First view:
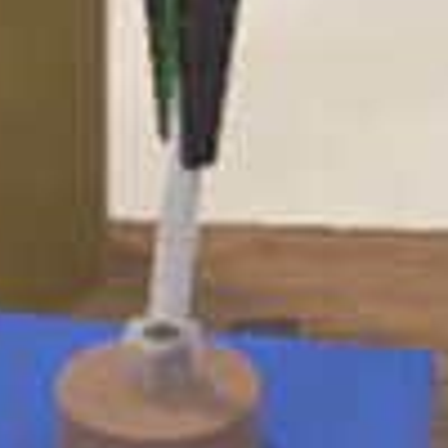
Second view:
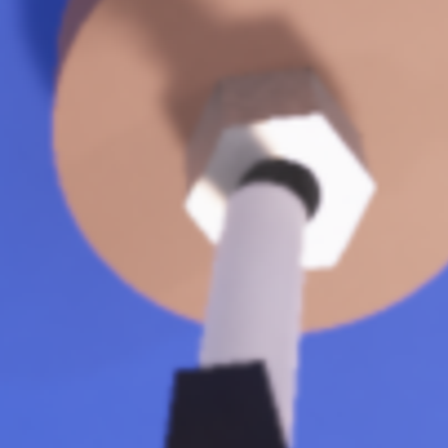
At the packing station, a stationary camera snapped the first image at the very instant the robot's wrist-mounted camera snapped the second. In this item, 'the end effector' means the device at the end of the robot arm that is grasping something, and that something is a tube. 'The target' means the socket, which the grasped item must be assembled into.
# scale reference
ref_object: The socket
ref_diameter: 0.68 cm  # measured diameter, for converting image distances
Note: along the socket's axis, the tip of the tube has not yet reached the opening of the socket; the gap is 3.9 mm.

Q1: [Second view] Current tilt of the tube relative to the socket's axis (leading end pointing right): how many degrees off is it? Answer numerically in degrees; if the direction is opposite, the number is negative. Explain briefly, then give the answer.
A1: Leading end at [263, 222]
10 mm back along its center line: [255, 291]
If it were straight, that would be at [272, 283]
The difference has a component of 17.3 px left
At about 14.16 px/mm, that's 17.3 / 14.16 = 1.2 mm
Its tail end leans asin(1.2 / 10) = 7° that way, so its leading end points right
So: 7

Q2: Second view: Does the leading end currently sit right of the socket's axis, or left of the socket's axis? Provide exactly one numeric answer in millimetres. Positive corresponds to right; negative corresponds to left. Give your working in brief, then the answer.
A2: Leading end at [263, 222], socket at [280, 196]
Gap along the axis ≈ 3.9 mm
Pushed straight in, it lands at [260, 199]
Its miss has a component of 19.9 px left
Scale that way ≈ 13.16 px/mm
Offset = 19.9 / 13.16 = 1.5 mm
So: -1.5

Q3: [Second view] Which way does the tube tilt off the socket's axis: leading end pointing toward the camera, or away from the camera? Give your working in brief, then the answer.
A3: If it were straight, the tube would be seen about 26° from end-on
It's seen about 29° from end-on
Its tail end leans 29 - 26 = 3° away from the camera, so its leading end points toward the camera
So: Toward

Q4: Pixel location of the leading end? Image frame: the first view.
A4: [169, 311]

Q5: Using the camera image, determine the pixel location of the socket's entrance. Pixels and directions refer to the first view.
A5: [161, 332]

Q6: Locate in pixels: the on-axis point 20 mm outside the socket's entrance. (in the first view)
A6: [161, 232]

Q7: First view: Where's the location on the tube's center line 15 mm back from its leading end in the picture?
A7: [177, 233]

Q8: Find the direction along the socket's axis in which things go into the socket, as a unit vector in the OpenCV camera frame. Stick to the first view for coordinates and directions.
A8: [-0.03, 0.93, 0.36]

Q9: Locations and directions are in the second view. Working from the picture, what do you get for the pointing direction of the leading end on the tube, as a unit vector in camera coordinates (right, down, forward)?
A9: [0.11, -0.47, 0.88]

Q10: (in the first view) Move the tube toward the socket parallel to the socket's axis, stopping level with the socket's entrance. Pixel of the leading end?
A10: [169, 330]
